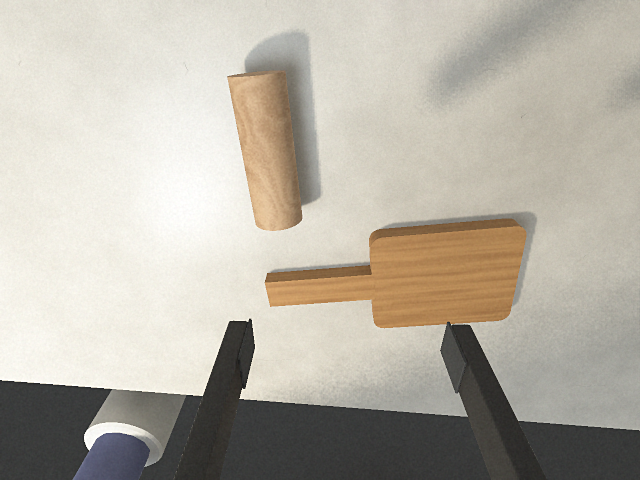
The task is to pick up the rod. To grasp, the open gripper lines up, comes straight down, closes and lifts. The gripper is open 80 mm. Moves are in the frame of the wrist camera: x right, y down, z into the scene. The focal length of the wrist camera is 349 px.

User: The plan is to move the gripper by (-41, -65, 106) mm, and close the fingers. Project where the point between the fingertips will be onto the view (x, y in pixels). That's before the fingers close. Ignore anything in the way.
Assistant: (279, 204)

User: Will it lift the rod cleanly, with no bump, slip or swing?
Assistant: Yes.
